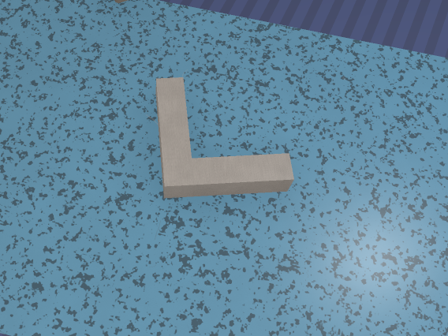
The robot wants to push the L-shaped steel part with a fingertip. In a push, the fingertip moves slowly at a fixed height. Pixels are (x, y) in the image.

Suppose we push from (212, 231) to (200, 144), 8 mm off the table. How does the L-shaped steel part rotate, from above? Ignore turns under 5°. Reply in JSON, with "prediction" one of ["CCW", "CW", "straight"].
{"prediction": "straight"}
